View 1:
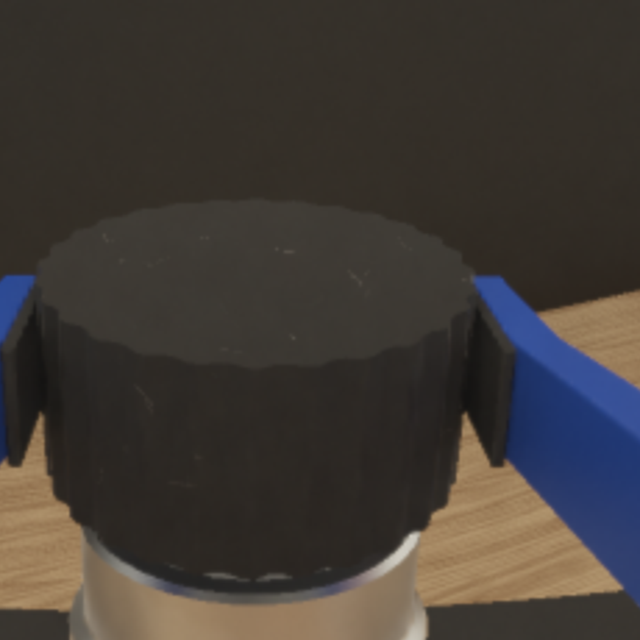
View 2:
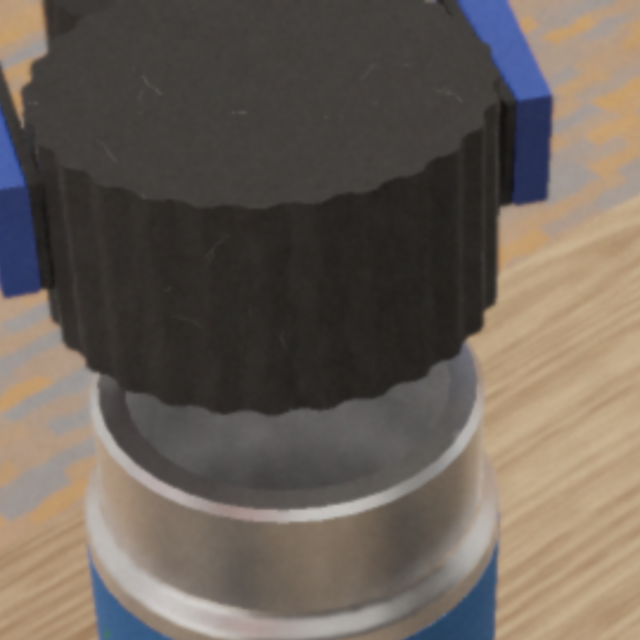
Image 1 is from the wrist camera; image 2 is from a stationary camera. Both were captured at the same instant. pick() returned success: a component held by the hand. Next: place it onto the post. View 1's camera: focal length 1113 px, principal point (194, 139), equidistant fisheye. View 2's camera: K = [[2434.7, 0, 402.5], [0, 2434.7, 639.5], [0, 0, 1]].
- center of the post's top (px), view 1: (251, 504)
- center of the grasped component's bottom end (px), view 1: (251, 455)
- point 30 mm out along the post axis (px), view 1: (254, 321)
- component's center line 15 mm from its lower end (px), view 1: (254, 362)
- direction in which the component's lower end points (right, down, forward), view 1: [0.00, 0.97, 0.26]
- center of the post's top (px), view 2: (287, 381)
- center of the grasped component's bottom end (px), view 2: (274, 281)
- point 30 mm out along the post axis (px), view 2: (280, 193)
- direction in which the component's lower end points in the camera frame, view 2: [0.02, 0.75, 0.67]
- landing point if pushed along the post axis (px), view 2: (277, 351)
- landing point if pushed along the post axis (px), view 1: (250, 524)

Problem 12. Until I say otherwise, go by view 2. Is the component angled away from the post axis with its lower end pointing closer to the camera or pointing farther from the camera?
closer

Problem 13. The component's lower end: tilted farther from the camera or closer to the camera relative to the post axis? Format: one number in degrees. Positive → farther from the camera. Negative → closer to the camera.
-4.4

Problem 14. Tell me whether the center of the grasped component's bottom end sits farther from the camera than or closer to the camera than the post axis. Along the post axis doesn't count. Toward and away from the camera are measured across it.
farther

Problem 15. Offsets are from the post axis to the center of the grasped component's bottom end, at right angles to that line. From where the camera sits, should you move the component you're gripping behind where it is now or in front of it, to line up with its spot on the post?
In front

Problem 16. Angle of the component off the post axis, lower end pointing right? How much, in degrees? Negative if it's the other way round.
1.1
